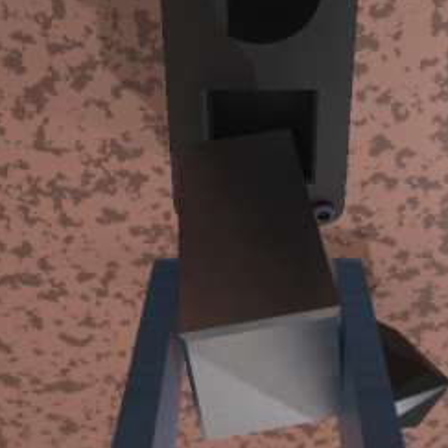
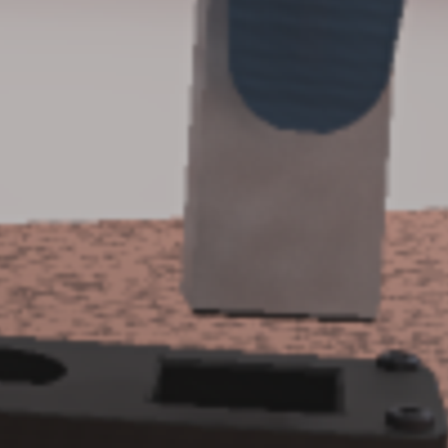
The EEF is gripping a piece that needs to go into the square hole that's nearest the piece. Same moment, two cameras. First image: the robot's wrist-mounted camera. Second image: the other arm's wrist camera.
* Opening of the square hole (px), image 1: [260, 138]
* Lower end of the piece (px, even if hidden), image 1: [240, 179]
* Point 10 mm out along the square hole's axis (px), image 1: [260, 163]
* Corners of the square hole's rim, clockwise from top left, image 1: [205, 92], [315, 92], [311, 181], [209, 181]
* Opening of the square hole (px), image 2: [246, 385]
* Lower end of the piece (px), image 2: [274, 311]
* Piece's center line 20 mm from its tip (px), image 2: [283, 164]
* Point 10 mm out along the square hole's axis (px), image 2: [251, 315]
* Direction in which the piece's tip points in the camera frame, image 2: [-0.06, 1.00, -0.01]
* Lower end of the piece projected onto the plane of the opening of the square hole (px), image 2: [269, 394]
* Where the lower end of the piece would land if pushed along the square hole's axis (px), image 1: [241, 149]

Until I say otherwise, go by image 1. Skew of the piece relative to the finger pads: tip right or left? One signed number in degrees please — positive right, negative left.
-6.6

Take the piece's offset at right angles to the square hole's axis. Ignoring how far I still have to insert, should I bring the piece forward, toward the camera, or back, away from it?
I should bring it forward.

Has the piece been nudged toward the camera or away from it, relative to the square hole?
Away from it

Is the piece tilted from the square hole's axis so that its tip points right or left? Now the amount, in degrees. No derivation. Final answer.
Left, 6.6°

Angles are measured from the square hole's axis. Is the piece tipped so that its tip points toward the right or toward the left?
Its tip points toward the left.

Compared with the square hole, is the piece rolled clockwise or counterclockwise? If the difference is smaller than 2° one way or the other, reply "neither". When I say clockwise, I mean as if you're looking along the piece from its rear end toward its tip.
Counterclockwise

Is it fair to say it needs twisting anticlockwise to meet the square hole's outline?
No

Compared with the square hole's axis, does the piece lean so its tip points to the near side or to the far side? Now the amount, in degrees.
Far side, 0.1°

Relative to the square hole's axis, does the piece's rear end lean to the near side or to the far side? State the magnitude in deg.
Near side, 0.1°

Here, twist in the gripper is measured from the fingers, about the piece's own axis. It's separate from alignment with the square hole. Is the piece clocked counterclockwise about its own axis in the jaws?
Yes

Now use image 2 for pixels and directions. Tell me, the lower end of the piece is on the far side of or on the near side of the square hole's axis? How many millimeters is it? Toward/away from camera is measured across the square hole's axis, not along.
Near side, 5 mm

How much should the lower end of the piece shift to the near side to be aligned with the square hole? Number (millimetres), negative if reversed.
-5

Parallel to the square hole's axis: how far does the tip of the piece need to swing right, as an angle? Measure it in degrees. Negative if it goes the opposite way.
0.0

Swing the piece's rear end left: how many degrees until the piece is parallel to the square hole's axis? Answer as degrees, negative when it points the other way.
0.0
